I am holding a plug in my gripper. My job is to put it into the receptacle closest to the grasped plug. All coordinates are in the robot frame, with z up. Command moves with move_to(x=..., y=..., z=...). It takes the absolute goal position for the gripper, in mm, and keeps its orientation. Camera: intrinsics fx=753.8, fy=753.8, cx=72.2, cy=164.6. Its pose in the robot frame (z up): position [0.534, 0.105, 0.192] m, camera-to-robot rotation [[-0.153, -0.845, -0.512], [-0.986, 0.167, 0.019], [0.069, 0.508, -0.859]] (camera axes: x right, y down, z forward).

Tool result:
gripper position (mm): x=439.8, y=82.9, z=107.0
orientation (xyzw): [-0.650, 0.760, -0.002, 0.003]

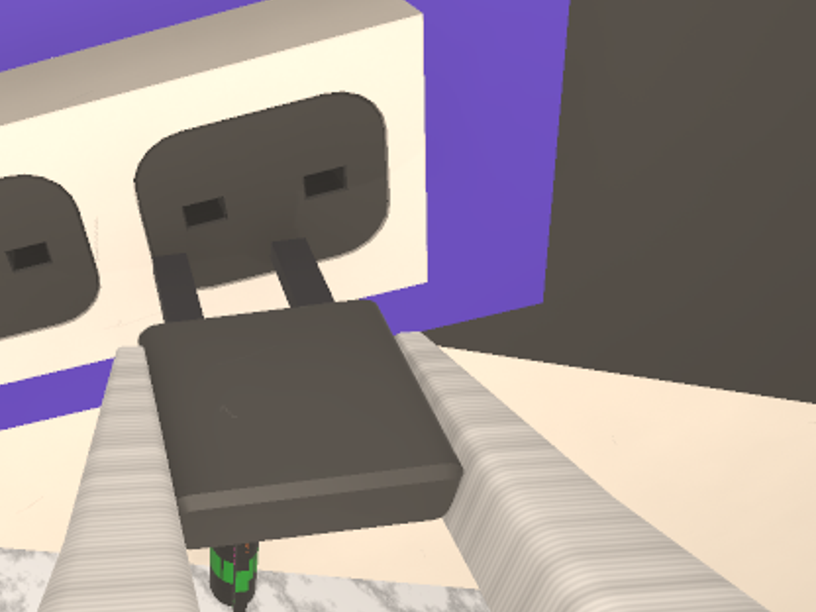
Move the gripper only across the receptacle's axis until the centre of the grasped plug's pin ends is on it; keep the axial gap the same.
move_to(x=449.9, y=75.4, z=107.0)
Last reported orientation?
[-0.650, 0.760, -0.002, 0.003]
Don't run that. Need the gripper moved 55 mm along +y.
move_to(x=439.8, y=137.9, z=107.0)
